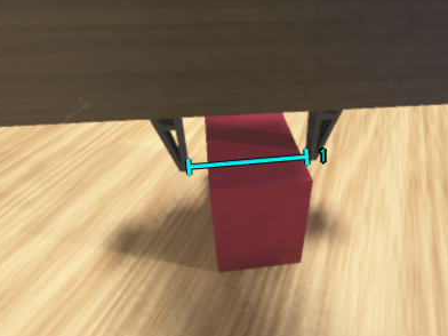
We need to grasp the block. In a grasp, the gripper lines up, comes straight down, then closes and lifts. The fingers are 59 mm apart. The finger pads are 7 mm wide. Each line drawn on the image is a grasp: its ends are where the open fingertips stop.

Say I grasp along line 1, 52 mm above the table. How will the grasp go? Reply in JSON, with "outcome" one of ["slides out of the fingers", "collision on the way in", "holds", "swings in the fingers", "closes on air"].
{"outcome": "holds"}
